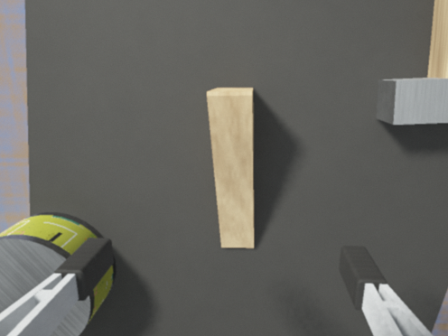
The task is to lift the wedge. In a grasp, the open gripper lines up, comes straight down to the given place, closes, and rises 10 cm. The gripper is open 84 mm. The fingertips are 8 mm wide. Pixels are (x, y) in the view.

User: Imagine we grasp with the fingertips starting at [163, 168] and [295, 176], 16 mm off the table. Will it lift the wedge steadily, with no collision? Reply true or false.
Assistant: true
